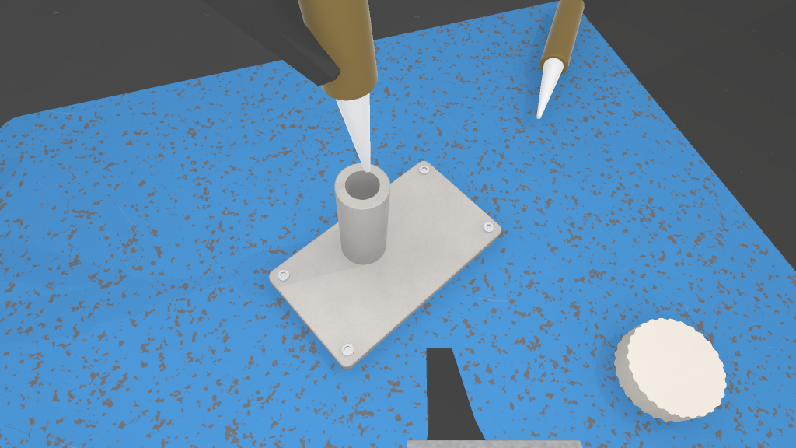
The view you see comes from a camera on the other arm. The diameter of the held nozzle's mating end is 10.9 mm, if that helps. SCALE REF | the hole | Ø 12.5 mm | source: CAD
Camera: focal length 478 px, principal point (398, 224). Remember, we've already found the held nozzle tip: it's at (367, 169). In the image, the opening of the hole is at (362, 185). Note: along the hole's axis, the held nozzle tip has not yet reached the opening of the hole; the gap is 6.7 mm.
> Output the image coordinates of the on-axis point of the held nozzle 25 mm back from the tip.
(357, 121)

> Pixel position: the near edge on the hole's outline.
(362, 199)

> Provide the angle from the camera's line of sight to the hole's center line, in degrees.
34

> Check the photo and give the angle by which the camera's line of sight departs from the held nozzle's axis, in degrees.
36

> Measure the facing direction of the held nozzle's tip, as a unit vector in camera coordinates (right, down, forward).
[0.06, 0.49, 0.87]

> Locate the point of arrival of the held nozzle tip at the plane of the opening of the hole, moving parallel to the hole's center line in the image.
(367, 180)

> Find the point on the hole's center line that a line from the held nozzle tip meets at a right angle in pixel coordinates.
(362, 174)

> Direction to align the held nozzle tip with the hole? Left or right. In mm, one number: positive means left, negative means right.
2

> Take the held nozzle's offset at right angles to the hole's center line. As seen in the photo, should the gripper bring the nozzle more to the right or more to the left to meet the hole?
It should bring it more to the left.

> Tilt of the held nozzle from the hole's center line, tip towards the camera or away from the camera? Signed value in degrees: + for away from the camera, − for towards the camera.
-1

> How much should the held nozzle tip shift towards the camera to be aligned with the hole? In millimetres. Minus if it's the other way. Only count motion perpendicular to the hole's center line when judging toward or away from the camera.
2

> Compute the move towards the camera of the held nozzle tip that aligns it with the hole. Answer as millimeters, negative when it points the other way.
2

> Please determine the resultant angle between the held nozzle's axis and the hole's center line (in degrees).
7
